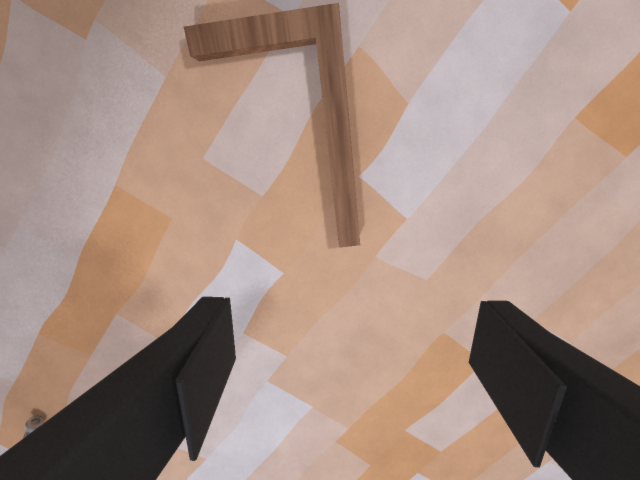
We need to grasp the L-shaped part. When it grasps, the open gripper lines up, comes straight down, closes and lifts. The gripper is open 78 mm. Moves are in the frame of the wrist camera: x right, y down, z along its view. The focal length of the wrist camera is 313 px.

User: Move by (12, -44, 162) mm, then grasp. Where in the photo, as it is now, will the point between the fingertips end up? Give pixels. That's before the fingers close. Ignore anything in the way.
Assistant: (347, 222)

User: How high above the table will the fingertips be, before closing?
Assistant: 6 mm

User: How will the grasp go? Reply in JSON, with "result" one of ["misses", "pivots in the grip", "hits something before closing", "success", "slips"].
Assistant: {"result": "success"}
